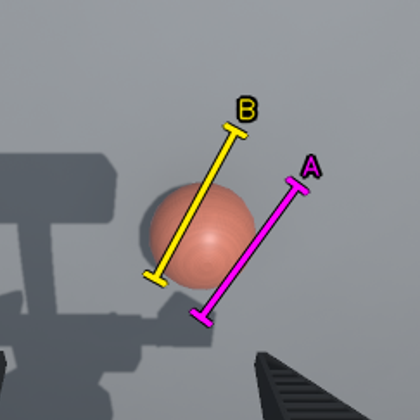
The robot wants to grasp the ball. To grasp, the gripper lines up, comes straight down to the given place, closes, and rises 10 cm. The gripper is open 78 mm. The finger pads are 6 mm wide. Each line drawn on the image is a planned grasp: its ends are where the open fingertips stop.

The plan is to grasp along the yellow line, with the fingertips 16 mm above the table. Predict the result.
It's held firmly, and lifts cleanly.
